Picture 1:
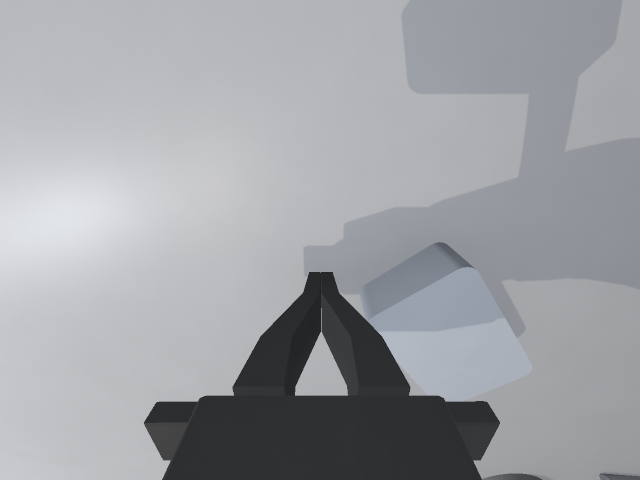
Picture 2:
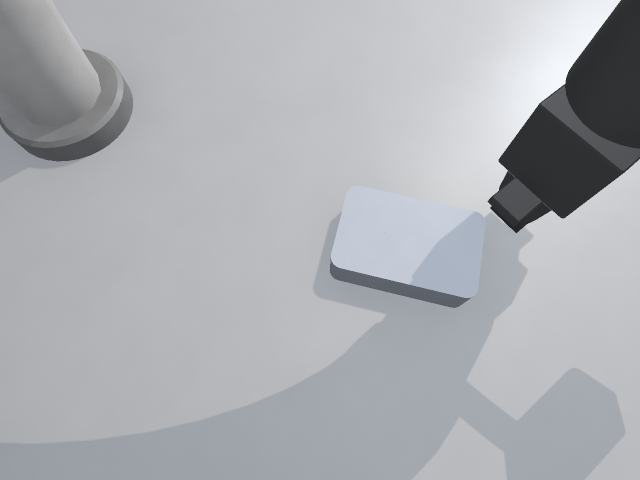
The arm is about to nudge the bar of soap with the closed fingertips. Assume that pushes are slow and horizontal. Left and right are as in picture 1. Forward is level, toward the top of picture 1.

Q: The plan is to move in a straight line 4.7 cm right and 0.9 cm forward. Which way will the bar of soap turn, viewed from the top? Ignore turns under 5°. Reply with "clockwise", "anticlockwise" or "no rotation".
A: clockwise
